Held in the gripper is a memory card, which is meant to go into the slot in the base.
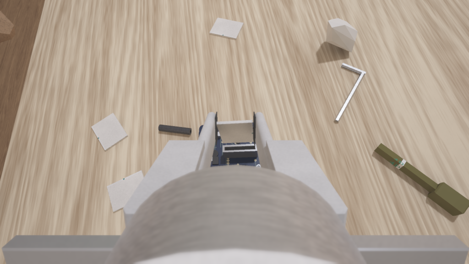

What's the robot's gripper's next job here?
It's lined up and straight, so guide it straight in.

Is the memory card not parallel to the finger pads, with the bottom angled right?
yes

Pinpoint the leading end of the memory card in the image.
(238, 141)

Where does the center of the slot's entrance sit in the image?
(239, 148)

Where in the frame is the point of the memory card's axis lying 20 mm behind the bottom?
(235, 129)

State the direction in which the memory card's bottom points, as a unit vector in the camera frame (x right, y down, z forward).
[0.10, 0.44, 0.89]

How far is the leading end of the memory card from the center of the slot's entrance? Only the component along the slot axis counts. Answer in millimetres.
13.5 mm

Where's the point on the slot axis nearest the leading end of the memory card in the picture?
(238, 141)

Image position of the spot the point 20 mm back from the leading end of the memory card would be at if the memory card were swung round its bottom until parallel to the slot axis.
(236, 129)

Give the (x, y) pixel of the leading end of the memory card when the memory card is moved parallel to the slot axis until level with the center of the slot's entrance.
(239, 148)
